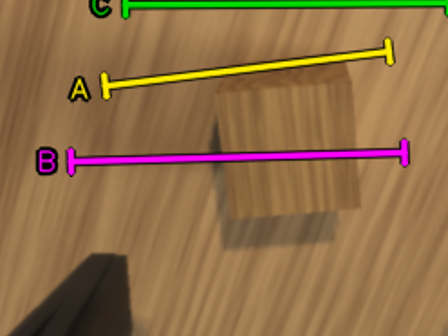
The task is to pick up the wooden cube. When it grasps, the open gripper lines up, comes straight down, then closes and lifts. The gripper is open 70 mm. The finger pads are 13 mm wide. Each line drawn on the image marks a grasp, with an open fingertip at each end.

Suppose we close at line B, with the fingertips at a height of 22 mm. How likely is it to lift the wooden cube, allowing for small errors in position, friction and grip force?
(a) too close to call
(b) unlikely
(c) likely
c
